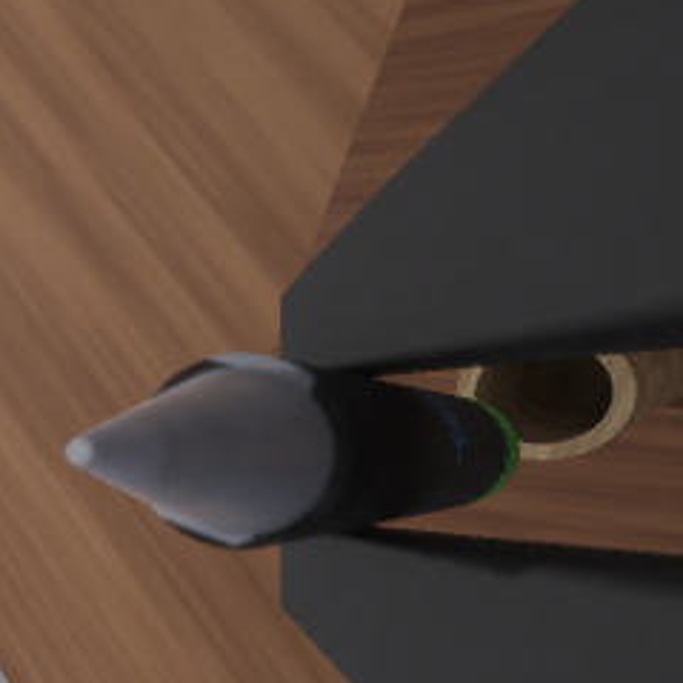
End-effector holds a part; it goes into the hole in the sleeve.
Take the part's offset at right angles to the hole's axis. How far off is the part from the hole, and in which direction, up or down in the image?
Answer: 1.2 mm down
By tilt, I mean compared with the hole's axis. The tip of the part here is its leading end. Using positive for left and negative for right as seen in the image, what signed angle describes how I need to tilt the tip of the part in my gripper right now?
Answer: -5°
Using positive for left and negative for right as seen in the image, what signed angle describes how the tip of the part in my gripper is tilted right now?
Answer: 5°
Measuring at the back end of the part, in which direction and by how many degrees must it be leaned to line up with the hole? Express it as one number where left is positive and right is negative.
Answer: +5°
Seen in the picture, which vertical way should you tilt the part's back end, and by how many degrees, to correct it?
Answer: Down, 10°
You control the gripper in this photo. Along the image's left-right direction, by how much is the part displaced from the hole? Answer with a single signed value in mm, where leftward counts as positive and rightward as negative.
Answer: -1.6 mm
